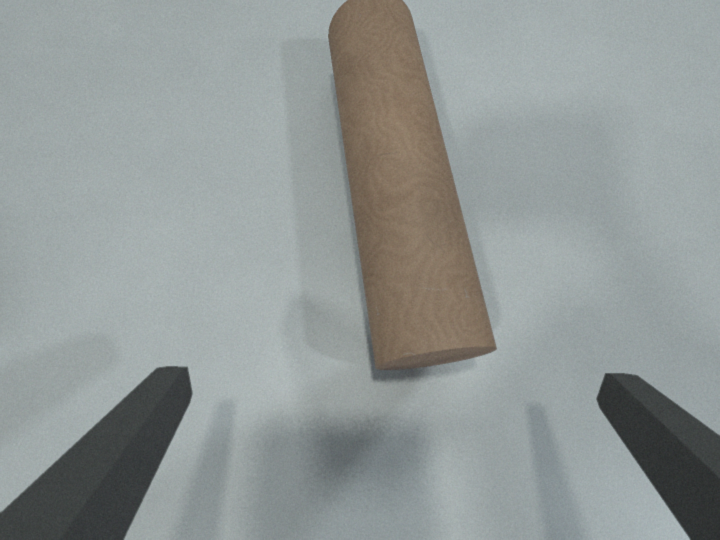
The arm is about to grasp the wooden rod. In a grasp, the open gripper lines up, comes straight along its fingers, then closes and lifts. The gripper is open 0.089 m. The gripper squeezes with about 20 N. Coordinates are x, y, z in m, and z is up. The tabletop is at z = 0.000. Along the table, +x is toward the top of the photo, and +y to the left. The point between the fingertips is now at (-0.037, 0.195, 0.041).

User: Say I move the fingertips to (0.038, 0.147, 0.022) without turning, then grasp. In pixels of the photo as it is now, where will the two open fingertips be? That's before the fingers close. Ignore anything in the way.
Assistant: (393, 153) and (657, 160)

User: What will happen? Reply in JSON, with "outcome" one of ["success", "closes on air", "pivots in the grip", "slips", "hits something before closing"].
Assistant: {"outcome": "hits something before closing"}

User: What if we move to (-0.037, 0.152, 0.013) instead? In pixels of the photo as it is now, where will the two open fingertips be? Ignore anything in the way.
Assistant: (380, 389) and (688, 394)

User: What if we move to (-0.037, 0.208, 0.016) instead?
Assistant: (177, 388) and (499, 393)

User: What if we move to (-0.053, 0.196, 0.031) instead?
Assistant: (191, 456) and (582, 460)

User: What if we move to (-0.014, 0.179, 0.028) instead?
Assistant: (281, 297) and (609, 303)
